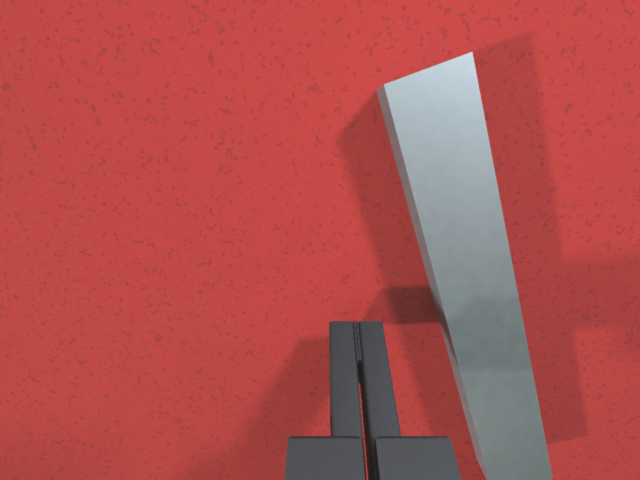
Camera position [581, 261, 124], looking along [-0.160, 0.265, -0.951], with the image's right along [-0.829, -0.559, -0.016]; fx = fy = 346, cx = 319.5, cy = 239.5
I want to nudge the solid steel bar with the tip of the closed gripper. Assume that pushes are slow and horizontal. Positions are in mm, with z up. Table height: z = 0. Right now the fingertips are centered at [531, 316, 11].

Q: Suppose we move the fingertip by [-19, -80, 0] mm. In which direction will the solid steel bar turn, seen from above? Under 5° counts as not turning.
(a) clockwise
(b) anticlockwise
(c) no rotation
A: a
